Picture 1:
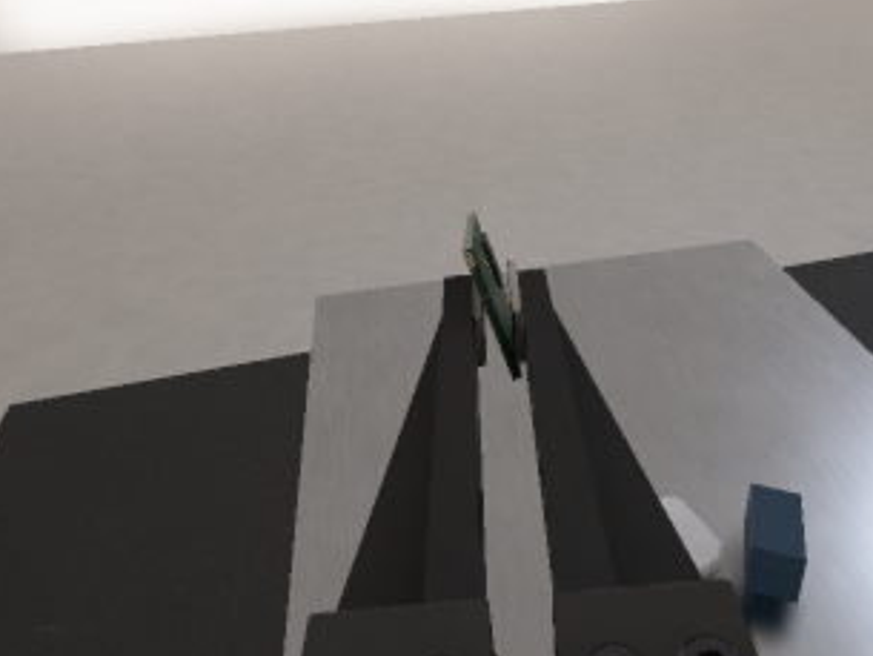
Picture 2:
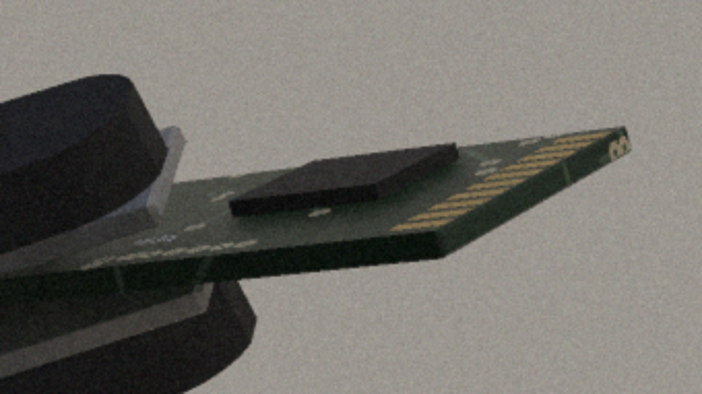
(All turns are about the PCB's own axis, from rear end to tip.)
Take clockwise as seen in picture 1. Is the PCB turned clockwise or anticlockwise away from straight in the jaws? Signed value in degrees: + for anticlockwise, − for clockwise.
+17

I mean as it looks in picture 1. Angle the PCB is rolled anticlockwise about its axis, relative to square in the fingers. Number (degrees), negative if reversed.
+17

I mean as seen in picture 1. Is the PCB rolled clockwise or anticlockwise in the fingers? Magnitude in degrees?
Anticlockwise, 17 deg

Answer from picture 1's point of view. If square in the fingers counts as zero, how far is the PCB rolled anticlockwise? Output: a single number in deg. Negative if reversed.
+17
